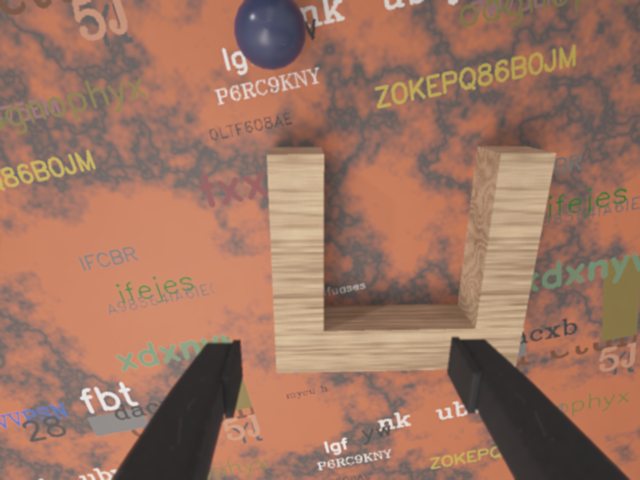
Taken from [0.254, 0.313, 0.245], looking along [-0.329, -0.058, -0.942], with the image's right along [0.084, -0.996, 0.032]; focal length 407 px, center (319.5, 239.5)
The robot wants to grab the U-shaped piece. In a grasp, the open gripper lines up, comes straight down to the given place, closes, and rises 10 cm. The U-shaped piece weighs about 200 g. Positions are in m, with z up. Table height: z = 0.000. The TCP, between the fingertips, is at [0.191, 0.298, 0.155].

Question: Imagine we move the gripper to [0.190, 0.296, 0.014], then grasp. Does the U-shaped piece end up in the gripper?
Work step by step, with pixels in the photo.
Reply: Open fingertips: [280, 214] and [371, 213]
Their height above the table: 0.014 m
Way in: a finger hits the U-shaped piece at [275, 231].
Answer: No

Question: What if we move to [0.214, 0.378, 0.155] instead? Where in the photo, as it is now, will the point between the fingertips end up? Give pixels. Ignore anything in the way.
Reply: [12, 256]

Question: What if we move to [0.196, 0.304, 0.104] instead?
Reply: [318, 261]

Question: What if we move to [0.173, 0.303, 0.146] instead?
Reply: [318, 389]

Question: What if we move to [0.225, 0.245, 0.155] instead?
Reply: [575, 250]

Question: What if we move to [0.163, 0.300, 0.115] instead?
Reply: [321, 356]

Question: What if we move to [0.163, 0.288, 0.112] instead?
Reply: [353, 351]

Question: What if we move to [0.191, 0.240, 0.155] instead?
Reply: [558, 366]

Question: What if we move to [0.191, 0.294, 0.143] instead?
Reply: [356, 331]
